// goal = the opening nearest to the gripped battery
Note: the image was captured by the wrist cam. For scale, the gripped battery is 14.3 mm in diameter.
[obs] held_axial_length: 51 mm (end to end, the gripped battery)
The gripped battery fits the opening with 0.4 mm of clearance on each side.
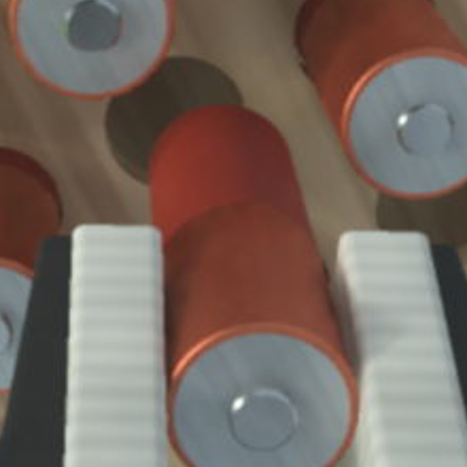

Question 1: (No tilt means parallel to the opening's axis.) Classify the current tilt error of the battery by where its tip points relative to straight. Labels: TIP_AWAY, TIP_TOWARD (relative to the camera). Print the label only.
TIP_AWAY

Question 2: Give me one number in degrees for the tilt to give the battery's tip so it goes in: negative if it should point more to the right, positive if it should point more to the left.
+2°

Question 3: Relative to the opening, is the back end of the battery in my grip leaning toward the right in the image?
No

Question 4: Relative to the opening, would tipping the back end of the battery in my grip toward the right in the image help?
Yes

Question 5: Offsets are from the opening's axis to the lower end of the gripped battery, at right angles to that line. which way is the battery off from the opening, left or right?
right

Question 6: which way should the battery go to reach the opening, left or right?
left

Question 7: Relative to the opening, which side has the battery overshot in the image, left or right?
Right

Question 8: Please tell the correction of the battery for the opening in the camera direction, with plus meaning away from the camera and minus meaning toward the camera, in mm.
-1.9 mm
